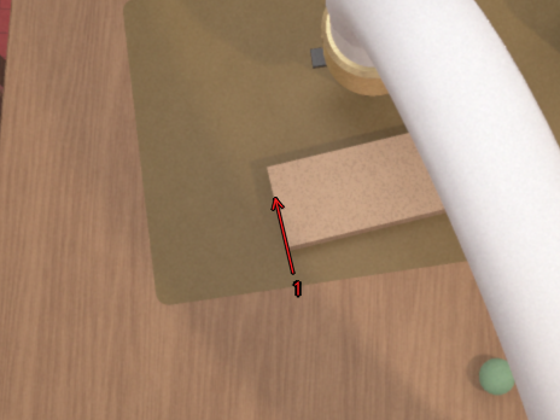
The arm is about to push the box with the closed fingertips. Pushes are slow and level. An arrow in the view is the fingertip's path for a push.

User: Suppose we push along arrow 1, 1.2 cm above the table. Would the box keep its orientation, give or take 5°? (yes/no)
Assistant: no

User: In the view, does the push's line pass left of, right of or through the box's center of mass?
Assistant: Left of it

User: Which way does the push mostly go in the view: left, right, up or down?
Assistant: up

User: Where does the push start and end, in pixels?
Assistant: From (293, 272) to (275, 198)
